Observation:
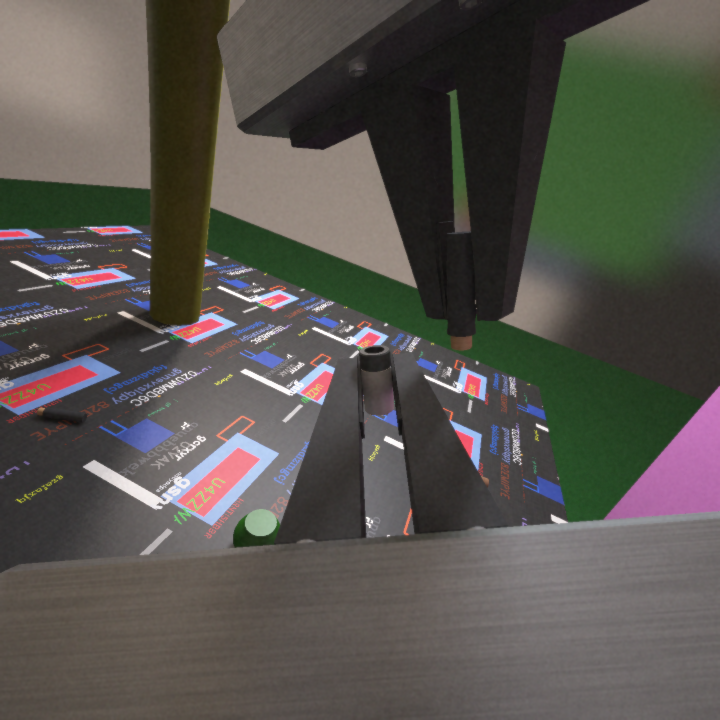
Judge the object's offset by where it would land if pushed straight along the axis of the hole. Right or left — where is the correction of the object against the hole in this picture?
Left
